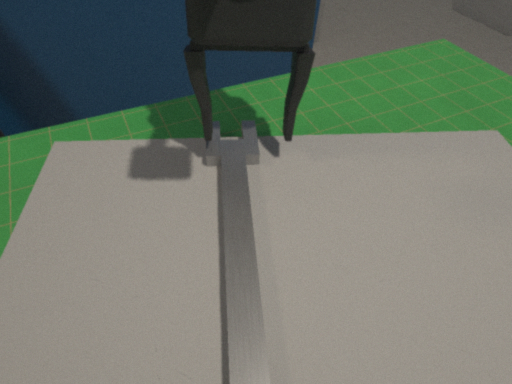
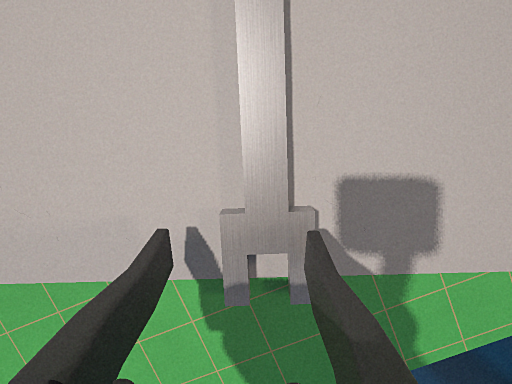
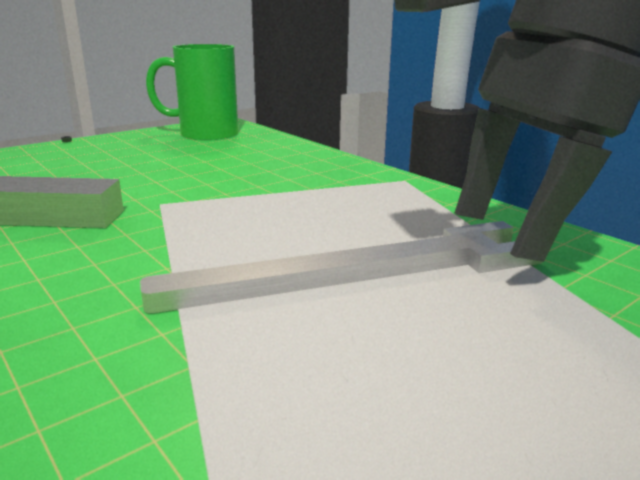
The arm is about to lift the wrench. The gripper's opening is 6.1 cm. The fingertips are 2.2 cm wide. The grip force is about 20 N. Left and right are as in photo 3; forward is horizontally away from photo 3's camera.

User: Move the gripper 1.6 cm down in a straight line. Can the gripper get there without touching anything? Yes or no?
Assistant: No
